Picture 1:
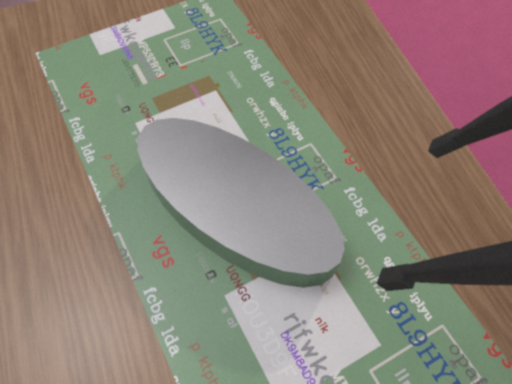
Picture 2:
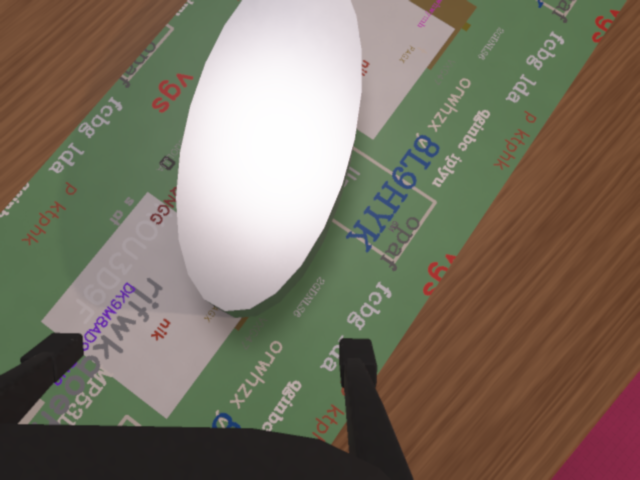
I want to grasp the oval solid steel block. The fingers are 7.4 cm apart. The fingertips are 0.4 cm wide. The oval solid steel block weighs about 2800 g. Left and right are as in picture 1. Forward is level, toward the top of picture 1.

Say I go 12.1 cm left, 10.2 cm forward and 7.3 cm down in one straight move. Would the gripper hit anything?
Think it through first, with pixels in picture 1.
Path of the gripper's tip: (411, 209) to (200, 130)
Height above the table: 11.4 cm to 4.2 cm
Nothing is in the way.
Answer: No.
